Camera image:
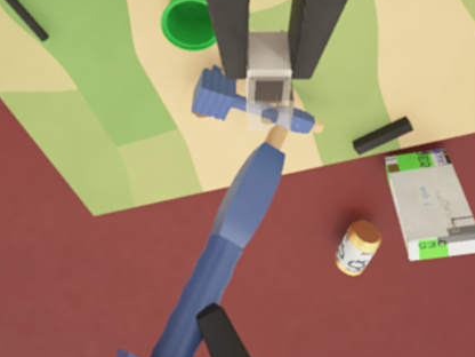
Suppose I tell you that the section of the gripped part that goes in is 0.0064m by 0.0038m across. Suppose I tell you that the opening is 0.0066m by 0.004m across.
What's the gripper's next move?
Tilt the gripped part's rear end 26 degrees right and 3 degrees to the near side, pivoting on its tip. Turn it 20 degrees counterclockwise, as seen from its rear end. Shift the gripped part 2.1 mm left and 1.8 mm to the near side. Then slide it straight in.
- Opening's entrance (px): [269, 116]
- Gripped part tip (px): [279, 130]
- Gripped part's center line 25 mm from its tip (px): [235, 223]
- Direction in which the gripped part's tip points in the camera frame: [0.43, -0.74, 0.52]
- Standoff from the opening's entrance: 2.9 mm
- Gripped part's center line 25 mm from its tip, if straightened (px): [285, 230]
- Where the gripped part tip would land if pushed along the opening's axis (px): [278, 120]
